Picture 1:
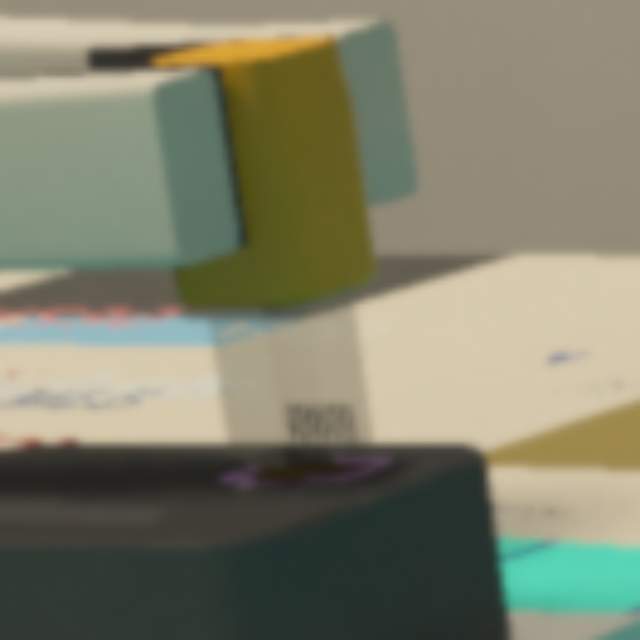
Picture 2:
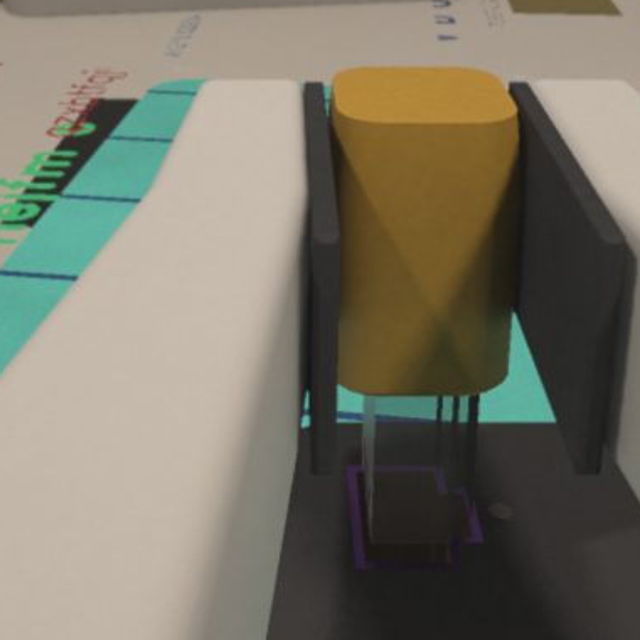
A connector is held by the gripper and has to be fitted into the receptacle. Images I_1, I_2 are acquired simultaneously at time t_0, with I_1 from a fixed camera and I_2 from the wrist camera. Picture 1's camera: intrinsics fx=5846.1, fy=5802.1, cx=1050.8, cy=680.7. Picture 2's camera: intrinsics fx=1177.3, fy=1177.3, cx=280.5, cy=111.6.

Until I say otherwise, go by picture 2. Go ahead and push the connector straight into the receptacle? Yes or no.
Yes. It's lined up and straight, so push it straight in.
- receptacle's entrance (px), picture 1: (307, 470)
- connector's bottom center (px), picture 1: (302, 454)
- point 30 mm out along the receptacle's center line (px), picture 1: (258, 145)
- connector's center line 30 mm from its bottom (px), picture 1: (254, 129)
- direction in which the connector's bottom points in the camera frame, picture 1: [0.11, 0.97, 0.24]
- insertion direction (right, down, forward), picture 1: [0.12, 0.97, 0.23]
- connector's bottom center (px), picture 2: (404, 501)
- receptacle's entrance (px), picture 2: (401, 514)
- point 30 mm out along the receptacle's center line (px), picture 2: (414, 198)
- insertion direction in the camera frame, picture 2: [0.00, 0.94, 0.33]
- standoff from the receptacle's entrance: 1.5 mm
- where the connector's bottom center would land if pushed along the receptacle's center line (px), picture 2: (403, 516)
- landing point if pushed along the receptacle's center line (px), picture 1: (305, 470)
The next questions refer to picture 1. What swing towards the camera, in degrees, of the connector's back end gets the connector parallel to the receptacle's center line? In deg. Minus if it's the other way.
-0.2
